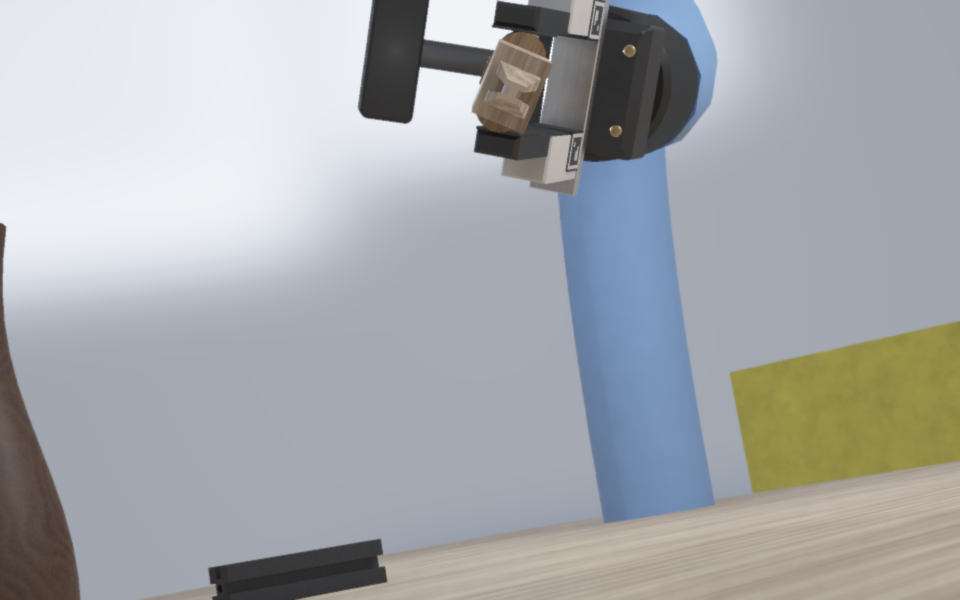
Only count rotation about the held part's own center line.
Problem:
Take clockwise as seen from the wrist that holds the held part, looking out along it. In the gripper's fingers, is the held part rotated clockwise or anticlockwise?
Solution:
anticlockwise
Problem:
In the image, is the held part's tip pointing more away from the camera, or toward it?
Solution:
toward
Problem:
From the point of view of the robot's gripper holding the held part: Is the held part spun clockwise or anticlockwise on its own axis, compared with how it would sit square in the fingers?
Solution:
anticlockwise
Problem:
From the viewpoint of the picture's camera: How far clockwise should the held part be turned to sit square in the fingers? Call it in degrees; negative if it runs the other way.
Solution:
-14.0
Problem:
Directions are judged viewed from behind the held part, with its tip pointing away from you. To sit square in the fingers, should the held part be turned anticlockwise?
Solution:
no
